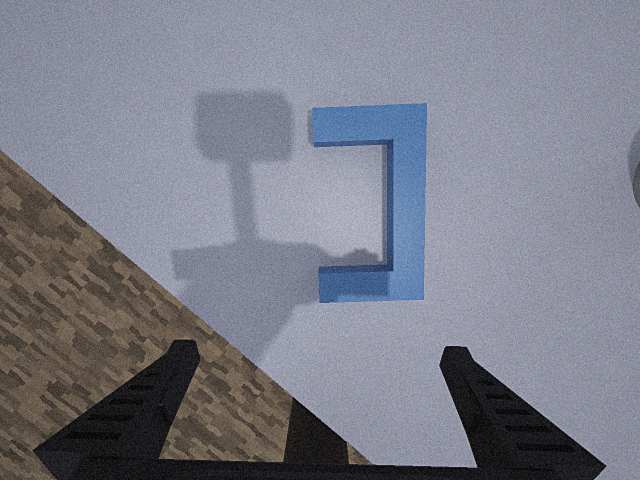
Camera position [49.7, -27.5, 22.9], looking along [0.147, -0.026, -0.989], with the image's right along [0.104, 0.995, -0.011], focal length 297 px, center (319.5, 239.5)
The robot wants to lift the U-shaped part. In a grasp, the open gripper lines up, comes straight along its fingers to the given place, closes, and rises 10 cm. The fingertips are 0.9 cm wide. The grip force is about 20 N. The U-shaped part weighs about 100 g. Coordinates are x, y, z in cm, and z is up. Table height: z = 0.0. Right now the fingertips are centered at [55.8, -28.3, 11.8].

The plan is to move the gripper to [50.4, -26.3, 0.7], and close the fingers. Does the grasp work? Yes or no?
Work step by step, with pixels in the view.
Open fingertips: [274, 202] and [405, 205]
Their height above the table: 0.7 cm
Way in: a finger hits the U-shaped part at [420, 221].
Answer: No
